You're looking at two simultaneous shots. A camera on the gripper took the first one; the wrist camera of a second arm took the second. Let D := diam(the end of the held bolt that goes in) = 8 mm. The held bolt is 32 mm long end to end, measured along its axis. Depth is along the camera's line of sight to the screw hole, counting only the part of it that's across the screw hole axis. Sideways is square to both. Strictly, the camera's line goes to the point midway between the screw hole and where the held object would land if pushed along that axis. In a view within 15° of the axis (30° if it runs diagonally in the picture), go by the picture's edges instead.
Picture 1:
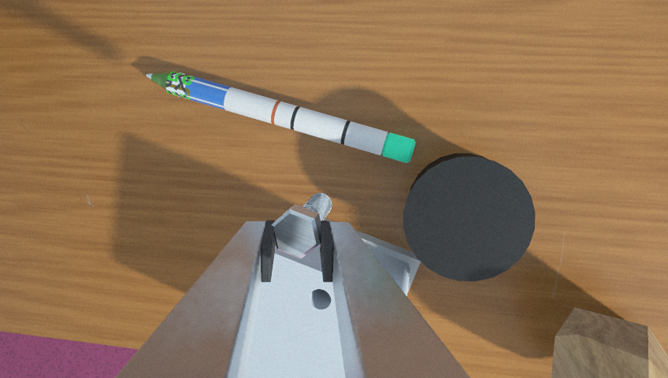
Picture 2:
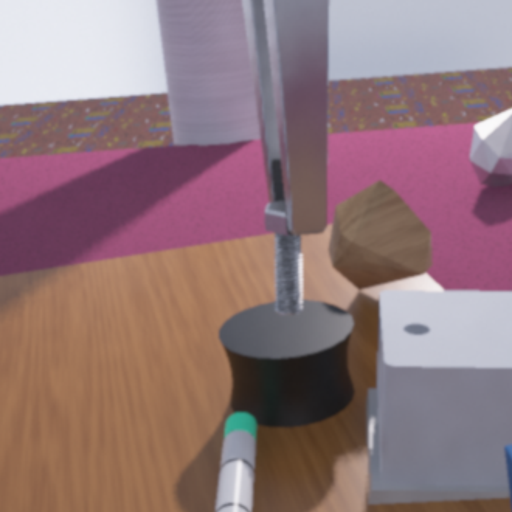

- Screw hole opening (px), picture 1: x=320, y=299
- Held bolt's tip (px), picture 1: x=320, y=203
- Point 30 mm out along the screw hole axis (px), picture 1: x=299, y=341
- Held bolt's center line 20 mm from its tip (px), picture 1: x=306, y=221
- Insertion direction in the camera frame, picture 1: [0.19, -0.23, 0.95]
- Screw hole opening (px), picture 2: x=416, y=329
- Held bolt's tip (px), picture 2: x=288, y=310
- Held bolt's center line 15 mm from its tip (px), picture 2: x=288, y=263
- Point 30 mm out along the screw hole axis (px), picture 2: x=420, y=238
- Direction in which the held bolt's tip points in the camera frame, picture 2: [-0.01, 0.94, 0.35]
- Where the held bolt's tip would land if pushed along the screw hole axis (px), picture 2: x=289, y=341
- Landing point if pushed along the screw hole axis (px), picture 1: x=327, y=196
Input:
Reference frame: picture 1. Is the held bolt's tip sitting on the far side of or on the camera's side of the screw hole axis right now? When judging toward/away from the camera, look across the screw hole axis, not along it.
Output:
Camera's side
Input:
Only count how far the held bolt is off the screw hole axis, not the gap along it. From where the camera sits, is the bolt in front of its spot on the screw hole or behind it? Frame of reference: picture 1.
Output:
in front
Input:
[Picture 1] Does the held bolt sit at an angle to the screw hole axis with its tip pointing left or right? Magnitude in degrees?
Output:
0°
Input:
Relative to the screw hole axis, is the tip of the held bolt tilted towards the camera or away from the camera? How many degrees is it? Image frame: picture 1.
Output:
0°
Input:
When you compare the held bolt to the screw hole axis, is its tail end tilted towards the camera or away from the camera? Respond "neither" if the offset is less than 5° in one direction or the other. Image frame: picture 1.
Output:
neither
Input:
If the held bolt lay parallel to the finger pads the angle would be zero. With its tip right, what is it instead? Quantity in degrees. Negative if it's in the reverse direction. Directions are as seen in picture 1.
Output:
15
